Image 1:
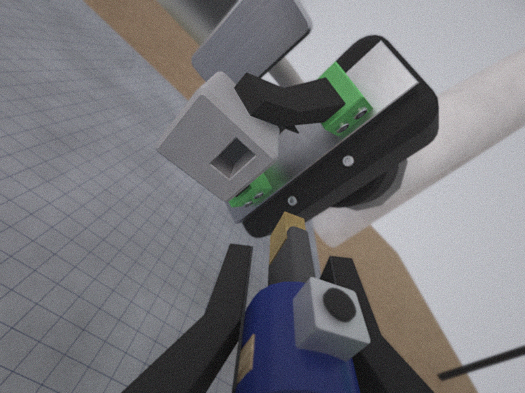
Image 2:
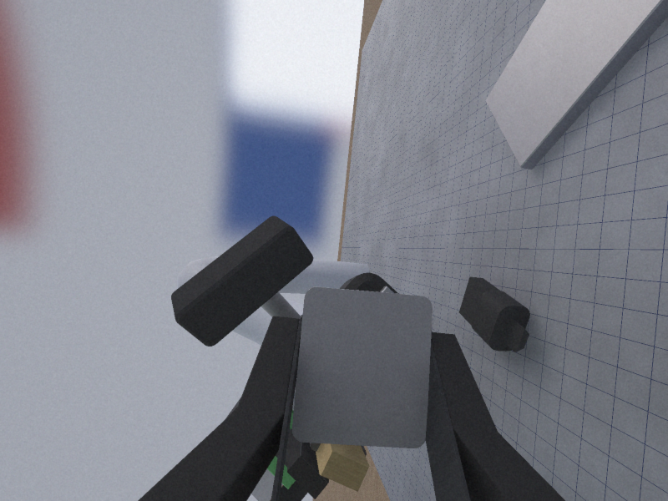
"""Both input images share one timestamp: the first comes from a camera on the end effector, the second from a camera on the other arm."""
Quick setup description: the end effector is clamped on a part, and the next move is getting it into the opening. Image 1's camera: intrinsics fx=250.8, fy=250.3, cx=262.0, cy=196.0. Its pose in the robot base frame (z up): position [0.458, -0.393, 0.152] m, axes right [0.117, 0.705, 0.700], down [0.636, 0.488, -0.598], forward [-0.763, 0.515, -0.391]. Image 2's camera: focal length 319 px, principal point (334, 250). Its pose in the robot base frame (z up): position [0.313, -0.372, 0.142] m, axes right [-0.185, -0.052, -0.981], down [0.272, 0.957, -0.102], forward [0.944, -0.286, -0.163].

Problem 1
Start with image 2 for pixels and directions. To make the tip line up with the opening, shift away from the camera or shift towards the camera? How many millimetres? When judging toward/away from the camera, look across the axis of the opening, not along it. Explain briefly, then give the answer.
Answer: Image 2: tip at (345, 471), opening at (340, 363)
Image 1: tip at (286, 227), opening at (232, 160)
Let g be the gap along the axis, d the offset away from image 2's camera, and s the offset to the right in image 2
s ≈ -4.9 mm
In image 2 it looks -24.4 mm out along the axis: 0.24 g - 0.96 d - 0.12 s = -24.4
In image 1 it looks 13.7 mm out along the axis: 0.51 g + 0.56 d + 0.65 s = 13.7
Solving: g = 3.6 mm, d = 26.9 mm
Final answer: 26.9 mm towards
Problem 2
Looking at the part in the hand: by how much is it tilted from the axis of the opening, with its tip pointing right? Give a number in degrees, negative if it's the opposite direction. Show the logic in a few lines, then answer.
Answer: Tip at (345, 471)
10 mm back along its center line: (338, 449)
If it were straight, that would be at (341, 451)
The difference has a component of 2.4 px left
At about 3.56 px/mm, that's 2.4 / 3.56 = 0.7 mm
Its back end leans asin(0.7 / 10) = 4° that way, so its tip points right
Final answer: 4
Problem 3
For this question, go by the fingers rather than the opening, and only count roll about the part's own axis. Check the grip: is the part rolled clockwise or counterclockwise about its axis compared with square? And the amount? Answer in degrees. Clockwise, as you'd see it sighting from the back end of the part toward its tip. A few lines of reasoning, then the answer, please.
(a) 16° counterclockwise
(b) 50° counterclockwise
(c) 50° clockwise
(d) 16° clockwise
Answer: Across its tip, its midline runs from (326, 463) to (363, 479)
Square in the fingers, that would run from (330, 457) to (360, 484)
So it's rolled about 16° clockwise
Final answer: d
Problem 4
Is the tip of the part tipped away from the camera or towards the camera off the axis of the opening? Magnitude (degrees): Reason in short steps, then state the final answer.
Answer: Tip at (345, 471)
10 mm back along its center line: (338, 449)
If it were straight, that would be at (341, 451)
The difference has a component of 2.4 px towards the camera
At about 3.71 px/mm, that's 2.4 / 3.71 = 0.6 mm
Its back end leans asin(0.6 / 10) = 3° that way, so its tip points away from the camera
Final answer: 3° away
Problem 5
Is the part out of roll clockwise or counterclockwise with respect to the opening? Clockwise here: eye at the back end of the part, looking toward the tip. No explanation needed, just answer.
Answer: Counterclockwise
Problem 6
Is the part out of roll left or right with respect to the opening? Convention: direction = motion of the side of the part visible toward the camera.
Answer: Right
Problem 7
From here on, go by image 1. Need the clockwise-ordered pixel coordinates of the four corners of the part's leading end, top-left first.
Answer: (284, 211), (303, 218), (288, 241), (271, 235)
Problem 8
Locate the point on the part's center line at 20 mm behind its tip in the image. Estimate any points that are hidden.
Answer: (288, 276)
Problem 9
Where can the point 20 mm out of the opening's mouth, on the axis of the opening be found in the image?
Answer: (216, 203)
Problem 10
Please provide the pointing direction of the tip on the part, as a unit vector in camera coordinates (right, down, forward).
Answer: [0.05, -0.53, 0.85]
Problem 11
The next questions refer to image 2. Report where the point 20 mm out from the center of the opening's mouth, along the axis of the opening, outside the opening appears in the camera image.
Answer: (334, 347)
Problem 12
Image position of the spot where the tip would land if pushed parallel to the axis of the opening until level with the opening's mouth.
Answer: (346, 479)
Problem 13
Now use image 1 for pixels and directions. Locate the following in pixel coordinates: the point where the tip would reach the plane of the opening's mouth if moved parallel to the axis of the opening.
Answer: (286, 219)
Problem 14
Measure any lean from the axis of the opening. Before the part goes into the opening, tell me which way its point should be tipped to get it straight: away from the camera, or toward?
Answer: Toward
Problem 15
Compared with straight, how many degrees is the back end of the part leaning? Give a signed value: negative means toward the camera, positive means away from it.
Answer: -5°
